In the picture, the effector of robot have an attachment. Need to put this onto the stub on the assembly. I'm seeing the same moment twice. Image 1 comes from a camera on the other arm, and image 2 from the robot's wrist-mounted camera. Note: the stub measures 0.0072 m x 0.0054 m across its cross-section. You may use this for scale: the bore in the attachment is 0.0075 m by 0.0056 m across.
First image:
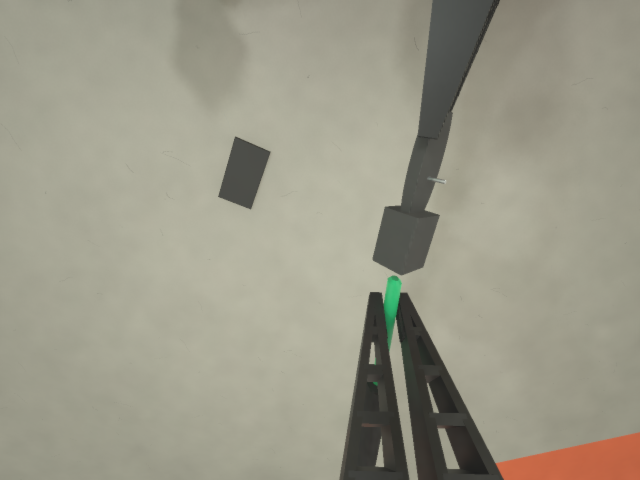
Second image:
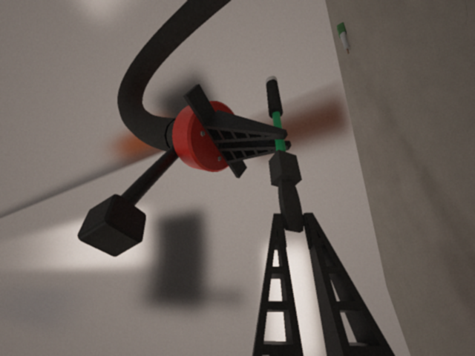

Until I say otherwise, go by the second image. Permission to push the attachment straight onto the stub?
Not yet. Tilt the attachment's tail end 6° nearer to the camera, pivoting on its leading end. Roll it 43° anticlockwise, as seen from its tail end. Then push it straight on.

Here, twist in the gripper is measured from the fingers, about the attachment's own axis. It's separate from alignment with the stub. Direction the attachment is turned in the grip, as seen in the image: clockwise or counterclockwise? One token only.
clockwise

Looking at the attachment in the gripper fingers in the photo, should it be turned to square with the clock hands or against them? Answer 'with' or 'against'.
against

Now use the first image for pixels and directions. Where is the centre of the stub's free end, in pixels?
(395, 278)

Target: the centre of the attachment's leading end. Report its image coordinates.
(397, 263)

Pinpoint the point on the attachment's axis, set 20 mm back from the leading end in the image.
(411, 215)

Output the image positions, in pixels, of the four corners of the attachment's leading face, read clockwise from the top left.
(370, 259), (394, 253), (424, 267), (401, 276)

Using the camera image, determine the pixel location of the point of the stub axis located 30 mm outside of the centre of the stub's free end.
(407, 205)

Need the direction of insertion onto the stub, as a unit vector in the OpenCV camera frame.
[-0.05, 0.93, 0.36]

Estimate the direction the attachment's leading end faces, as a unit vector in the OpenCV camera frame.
[-0.15, 0.92, 0.35]

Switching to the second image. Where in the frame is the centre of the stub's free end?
(281, 152)

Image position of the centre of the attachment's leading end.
(282, 158)

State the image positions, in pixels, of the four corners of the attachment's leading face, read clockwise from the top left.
(277, 148), (297, 155), (286, 166), (267, 161)

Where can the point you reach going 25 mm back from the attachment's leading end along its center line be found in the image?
(286, 186)

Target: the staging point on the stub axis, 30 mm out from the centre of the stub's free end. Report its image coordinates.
(285, 182)

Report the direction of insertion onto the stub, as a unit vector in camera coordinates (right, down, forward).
[0.06, -0.74, 0.67]

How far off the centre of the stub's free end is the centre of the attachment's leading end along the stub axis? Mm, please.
6.4 mm

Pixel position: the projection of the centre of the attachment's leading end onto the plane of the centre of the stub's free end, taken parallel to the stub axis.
(281, 152)

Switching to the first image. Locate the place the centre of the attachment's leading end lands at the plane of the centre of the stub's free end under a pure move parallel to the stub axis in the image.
(395, 278)
